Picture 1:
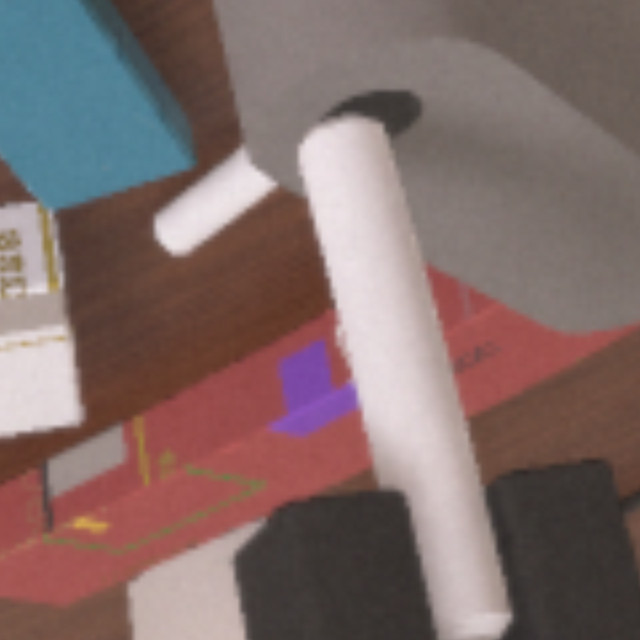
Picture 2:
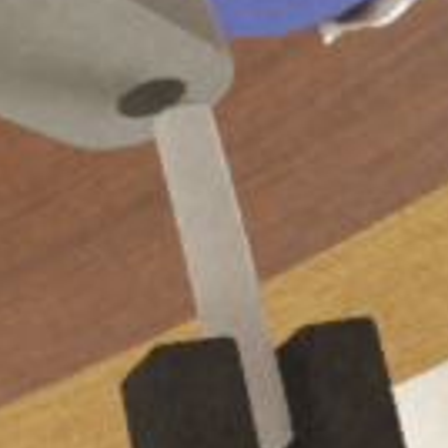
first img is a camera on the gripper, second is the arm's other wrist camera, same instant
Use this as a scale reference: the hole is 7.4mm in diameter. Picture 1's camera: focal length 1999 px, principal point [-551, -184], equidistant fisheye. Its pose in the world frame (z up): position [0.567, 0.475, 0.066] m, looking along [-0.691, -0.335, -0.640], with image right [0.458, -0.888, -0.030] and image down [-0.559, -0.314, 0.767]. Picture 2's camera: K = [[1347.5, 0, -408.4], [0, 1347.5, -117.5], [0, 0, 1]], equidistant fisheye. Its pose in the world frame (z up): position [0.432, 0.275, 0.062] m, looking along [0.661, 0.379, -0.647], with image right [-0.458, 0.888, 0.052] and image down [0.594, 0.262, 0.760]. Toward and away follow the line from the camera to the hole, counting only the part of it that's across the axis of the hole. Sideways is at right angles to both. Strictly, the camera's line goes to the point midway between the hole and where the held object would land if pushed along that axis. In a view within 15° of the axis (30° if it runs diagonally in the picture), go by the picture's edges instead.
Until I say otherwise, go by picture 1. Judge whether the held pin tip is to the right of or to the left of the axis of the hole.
left
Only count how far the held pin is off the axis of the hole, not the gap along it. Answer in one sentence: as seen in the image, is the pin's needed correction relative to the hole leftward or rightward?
Its needed correction is rightward.
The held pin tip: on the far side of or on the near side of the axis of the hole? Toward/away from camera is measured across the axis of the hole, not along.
near side
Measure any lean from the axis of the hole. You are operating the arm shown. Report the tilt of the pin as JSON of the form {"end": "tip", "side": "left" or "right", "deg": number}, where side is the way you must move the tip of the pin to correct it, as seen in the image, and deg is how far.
{"end": "tip", "side": "right", "deg": 2}
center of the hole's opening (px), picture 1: [370, 119]
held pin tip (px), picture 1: [337, 131]
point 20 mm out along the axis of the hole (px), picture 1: [433, 396]
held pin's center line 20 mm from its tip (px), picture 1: [412, 413]
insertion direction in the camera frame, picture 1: [0.03, -0.77, 0.64]
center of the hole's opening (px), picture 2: [151, 98]
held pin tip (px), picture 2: [180, 111]
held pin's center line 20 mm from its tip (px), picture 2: [228, 298]
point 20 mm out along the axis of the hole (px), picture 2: [207, 284]
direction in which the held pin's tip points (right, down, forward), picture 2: [-0.01, -0.76, 0.64]
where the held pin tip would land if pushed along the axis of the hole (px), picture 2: [176, 100]
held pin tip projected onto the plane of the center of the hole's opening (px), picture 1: [333, 113]
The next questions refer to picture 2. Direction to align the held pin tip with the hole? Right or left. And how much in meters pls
0.0023 m left
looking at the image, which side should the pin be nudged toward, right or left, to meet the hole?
left
